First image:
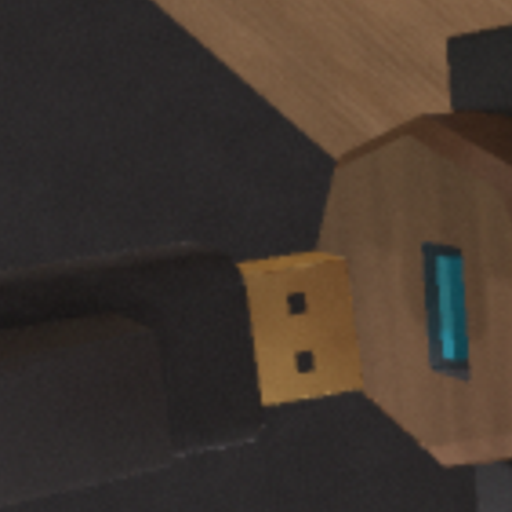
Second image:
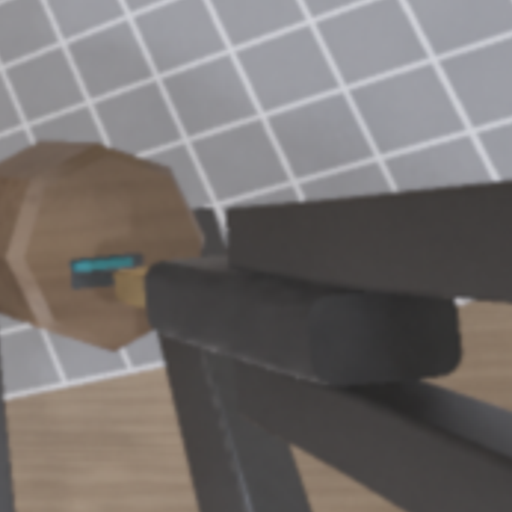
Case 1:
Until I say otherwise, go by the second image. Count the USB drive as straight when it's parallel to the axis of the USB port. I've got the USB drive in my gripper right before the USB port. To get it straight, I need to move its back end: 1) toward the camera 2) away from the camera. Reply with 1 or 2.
2
